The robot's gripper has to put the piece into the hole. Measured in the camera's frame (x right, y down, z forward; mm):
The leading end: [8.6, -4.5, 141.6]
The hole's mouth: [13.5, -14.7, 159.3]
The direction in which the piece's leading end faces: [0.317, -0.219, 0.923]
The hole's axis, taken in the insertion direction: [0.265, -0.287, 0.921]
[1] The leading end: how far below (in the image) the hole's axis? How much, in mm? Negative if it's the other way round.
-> 4
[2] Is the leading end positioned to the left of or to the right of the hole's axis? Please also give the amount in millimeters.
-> right, 1 mm
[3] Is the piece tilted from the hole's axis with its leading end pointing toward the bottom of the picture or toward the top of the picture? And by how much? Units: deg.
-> down, 4°
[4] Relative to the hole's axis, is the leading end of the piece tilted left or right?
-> right
